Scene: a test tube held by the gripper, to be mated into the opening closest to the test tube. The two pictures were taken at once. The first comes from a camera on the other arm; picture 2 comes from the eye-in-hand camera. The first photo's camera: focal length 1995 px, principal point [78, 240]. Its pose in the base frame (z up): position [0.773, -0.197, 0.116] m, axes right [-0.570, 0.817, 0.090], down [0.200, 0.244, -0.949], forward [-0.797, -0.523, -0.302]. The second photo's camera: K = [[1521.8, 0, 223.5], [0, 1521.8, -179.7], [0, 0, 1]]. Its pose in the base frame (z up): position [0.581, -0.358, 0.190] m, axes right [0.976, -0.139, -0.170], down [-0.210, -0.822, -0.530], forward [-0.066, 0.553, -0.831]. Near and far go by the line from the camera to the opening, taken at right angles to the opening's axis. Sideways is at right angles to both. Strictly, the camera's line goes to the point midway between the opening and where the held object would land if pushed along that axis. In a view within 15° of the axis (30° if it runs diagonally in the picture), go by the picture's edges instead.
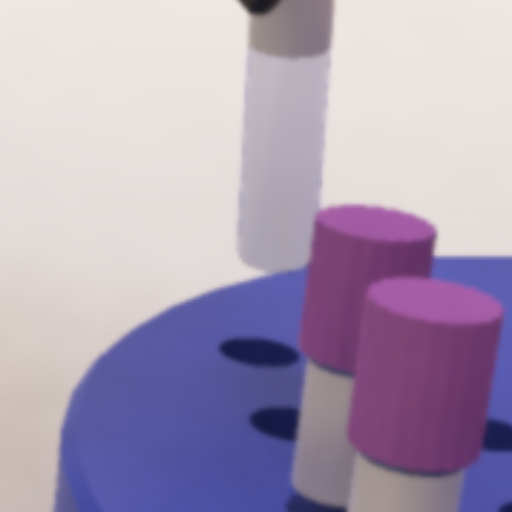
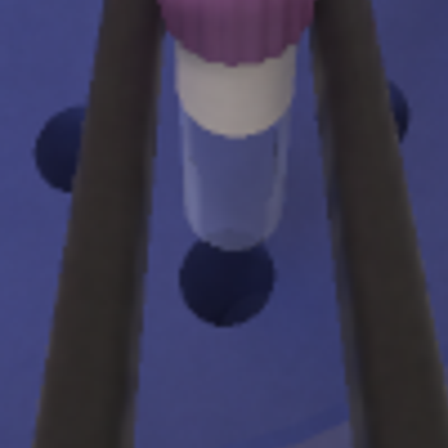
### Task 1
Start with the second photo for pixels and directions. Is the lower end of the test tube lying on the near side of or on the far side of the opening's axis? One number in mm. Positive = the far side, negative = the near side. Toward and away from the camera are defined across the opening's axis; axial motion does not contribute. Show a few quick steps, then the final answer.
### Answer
The second photo: bottom at [233, 206], opening at [226, 277]
The first photo: bottom at [276, 257], opening at [259, 352]
Let g be the gap along the axis, d the offset away from the second photo's camera, and s the offset to the right in the second photo
s ≈ 4.2 mm
In the second photo it looks 5.4 mm out along the axis: 0.32 g + 0.95 d - 0.04 s = 5.4
In the first photo it looks 11.9 mm out along the axis: 0.94 g - 0.04 d - 0.34 s = 11.9
Solving: g = 14.2 mm, d = 1.1 mm
=> 1.1

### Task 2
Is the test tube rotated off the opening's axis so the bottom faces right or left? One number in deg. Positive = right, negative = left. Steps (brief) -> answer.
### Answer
Bottom at [233, 206]
30 mm back along its center line: [235, 72]
If it were straight, that would be at [175, 91]
The difference has a component of 62.2 px right
At about 11.91 px/mm, that's 62.2 / 11.91 = 5.2 mm
Its top leans asin(5.2 / 30) = 10° that way, so its bottom points left
=> -10

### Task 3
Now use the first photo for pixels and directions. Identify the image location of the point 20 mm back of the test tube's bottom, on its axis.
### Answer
[285, 107]

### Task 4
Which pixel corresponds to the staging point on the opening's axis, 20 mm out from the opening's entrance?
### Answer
[278, 202]

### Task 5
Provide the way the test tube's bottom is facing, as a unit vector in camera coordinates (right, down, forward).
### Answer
[-0.01, 0.89, 0.45]

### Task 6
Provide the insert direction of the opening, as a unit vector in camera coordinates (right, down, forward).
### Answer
[-0.09, 0.95, 0.30]

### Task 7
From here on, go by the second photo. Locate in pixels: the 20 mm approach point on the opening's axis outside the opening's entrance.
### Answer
[191, 218]

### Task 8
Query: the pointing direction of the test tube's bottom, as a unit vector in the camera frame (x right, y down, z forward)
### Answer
[0.00, 0.58, 0.81]

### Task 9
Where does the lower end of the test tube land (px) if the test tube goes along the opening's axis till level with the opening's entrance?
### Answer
[255, 248]

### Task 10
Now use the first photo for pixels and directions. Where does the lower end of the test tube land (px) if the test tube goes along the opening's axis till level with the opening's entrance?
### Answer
[262, 364]
